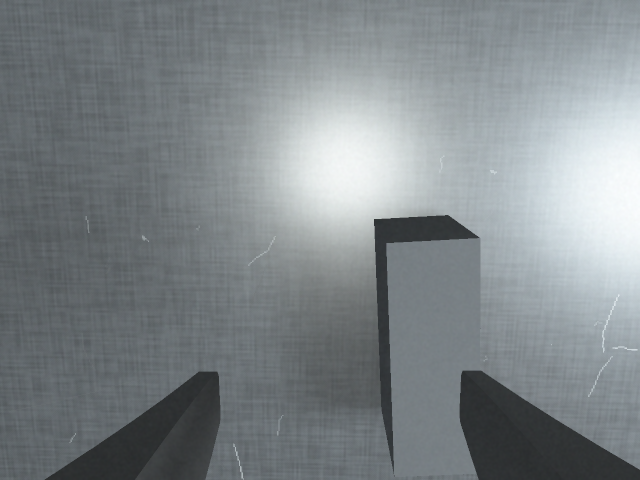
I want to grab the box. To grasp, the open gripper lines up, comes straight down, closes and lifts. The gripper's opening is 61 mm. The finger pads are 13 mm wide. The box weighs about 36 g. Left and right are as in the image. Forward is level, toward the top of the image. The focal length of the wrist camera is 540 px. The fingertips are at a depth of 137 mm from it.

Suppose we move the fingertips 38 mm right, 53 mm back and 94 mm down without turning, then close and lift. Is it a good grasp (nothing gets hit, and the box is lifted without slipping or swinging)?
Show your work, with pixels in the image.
Open fingertips: (350, 403) and (488, 402)
Their height above the table: 11 mm
Way in: clear.
The fingers overlap it by 39 mm from their tips.
Width at the pads: 32 mm
Once gripped, the pads press on it head-on.
Weight: about 36 g
Center of mass: (423, 337), 37 mm horizontally from the middle of where it's gripped
The pads can hold that.
Answer: Yes.

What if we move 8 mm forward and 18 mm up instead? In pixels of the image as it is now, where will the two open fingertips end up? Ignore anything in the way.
(202, 399) and (481, 399)

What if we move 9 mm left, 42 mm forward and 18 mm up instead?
(150, 249) and (445, 247)

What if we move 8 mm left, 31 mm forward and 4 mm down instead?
(185, 274) and (429, 273)

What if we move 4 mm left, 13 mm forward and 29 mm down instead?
(225, 308) and (427, 307)

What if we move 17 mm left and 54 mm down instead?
(202, 320) and (375, 319)

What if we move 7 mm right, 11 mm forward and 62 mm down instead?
(270, 285) and (438, 284)

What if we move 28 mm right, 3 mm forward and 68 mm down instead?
(328, 300) and (491, 299)
